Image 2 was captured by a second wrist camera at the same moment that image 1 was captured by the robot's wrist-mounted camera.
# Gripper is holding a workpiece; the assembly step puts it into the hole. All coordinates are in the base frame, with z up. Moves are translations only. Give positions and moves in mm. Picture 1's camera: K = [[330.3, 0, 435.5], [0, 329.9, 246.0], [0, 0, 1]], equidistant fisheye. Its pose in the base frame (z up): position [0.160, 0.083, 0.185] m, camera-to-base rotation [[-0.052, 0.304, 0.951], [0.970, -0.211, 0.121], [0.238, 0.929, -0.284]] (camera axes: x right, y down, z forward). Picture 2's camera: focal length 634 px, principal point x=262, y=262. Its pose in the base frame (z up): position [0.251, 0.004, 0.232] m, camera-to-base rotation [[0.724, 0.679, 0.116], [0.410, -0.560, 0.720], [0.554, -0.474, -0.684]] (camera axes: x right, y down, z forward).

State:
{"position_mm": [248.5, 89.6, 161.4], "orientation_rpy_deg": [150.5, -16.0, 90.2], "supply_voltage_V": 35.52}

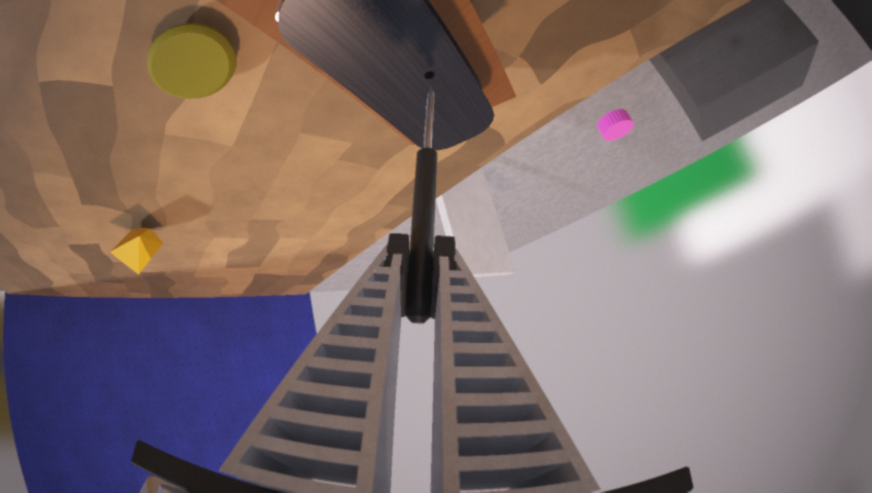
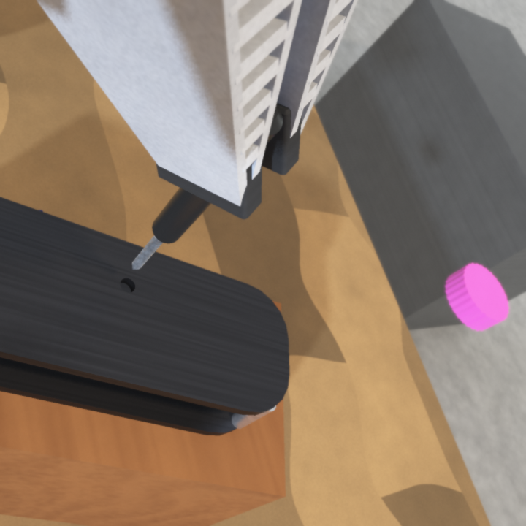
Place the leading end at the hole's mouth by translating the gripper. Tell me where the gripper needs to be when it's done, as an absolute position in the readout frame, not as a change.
[250.3, 90.9, 152.9]

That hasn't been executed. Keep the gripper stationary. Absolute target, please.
[248.5, 89.6, 161.4]

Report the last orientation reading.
[150.5, -16.0, 90.2]
